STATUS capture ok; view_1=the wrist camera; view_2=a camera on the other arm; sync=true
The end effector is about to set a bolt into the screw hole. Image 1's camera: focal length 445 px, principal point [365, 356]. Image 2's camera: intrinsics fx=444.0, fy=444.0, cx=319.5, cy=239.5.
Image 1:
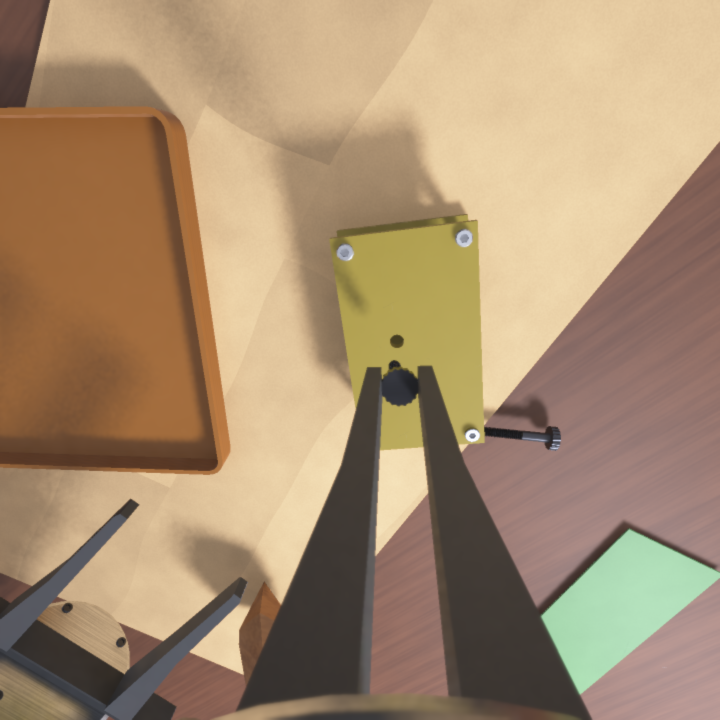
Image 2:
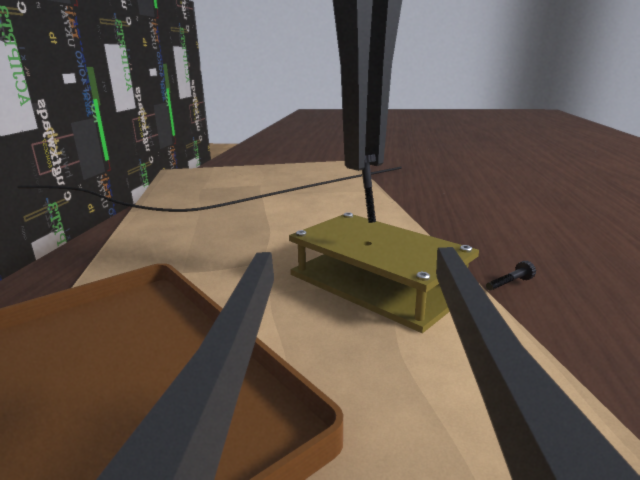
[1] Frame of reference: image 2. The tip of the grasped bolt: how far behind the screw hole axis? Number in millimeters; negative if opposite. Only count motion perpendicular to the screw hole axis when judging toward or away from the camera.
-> -3.9

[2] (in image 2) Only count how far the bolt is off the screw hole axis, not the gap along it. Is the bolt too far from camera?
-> No

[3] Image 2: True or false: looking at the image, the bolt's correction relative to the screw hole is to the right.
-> False

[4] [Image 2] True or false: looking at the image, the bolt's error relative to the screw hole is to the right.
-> True

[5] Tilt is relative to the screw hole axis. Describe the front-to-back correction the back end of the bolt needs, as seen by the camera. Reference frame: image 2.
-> Leaning toward the camera

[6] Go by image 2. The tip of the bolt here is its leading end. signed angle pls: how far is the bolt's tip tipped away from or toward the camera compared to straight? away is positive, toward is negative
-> -11.3°
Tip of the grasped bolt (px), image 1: [394, 366]
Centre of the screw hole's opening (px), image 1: [396, 341]
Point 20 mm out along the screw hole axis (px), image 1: [397, 360]
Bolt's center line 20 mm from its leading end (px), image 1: [397, 376]
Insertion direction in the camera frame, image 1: [0.06, -0.39, 0.92]
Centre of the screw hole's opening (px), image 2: [366, 243]
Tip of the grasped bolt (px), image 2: [372, 222]
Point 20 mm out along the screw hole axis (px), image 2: [367, 211]
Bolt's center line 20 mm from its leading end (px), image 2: [368, 187]
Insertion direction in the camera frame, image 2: [0.02, 0.92, 0.38]
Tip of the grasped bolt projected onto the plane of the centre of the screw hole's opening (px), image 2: [371, 246]
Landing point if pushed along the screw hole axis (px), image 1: [394, 351]

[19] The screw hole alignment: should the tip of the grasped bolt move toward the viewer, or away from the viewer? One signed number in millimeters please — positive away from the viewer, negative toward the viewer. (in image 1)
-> -4.6

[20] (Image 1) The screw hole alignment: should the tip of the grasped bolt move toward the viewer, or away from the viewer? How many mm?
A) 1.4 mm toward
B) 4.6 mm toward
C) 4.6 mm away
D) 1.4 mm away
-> B
